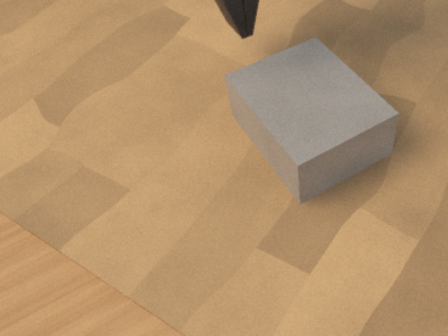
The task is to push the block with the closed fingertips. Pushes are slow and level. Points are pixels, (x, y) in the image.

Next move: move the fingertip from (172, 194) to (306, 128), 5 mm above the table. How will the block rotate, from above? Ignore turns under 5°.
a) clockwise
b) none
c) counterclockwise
b
